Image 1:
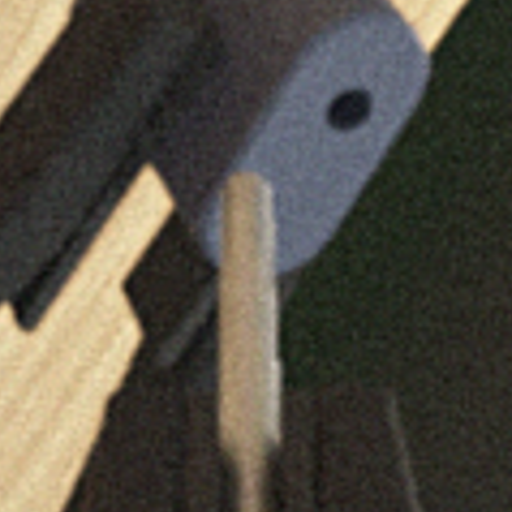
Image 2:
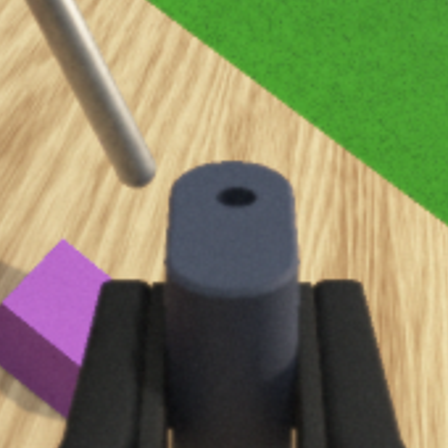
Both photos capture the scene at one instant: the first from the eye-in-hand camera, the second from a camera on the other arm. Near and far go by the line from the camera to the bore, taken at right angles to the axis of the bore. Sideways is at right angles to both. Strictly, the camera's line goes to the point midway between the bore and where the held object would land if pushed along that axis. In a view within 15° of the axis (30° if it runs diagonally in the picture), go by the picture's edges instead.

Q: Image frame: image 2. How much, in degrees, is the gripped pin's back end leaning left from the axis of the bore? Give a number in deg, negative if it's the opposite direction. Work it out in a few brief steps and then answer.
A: Leading end at (143, 183)
20 mm back along its center line: (66, 31)
If it were straight, that would be at (136, 6)
The difference has a component of 70.0 px left
At about 10.18 px/mm, that's 70.0 / 10.18 = 6.9 mm
Its back end leans asin(6.9 / 20) = 20° that way, so its leading end points right
Answer: 20
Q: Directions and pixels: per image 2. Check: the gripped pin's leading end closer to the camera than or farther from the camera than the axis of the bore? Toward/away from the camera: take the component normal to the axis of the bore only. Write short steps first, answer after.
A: Image 2: leading end at (143, 183), bore at (236, 197)
Image 1: leading end at (246, 182), bore at (349, 110)
Let g be the gap along the axis, d the offset away from image 2's camera, and s the offset to the right in image 2
s ≈ -10.3 mm
In image 2 it looks 1.5 mm out along the axis: 0.87 g + 0.49 d + 0.02 s = 1.5
In image 1 it looks -10.9 mm across the axis (right is positive): 0.89 d + 0.46 s = -10.9
Solving: g = 5.9 mm, d = -6.9 mm
Answer: closer
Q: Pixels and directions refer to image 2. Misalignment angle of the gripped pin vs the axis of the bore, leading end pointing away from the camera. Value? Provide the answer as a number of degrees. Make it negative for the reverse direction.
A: 8
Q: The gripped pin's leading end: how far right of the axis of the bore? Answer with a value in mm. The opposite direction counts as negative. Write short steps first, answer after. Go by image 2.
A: Leading end at (143, 183), bore at (236, 197)
Gap along the axis ≈ 5.8 mm
Pushed straight in, it lands at (145, 229)
Its miss has a component of 91.6 px left
Scale that way ≈ 8.94 px/mm
Offset = 91.6 / 8.94 = 10.2 mm
Answer: -10.2
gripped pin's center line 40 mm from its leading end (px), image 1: (250, 485)
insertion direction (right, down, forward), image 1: [-0.37, -0.60, 0.71]
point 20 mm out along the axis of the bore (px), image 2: (237, 33)
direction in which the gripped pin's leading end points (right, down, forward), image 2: [0.34, 0.71, 0.61]
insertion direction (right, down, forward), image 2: [0.00, 0.85, 0.52]
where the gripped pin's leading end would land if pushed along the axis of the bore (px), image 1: (221, 147)
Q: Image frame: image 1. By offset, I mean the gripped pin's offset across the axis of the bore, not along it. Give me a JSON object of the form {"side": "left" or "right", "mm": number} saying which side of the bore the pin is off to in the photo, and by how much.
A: {"side": "left", "mm": 11.1}
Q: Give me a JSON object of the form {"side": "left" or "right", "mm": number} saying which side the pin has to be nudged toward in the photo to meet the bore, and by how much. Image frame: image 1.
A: {"side": "right", "mm": 11.1}
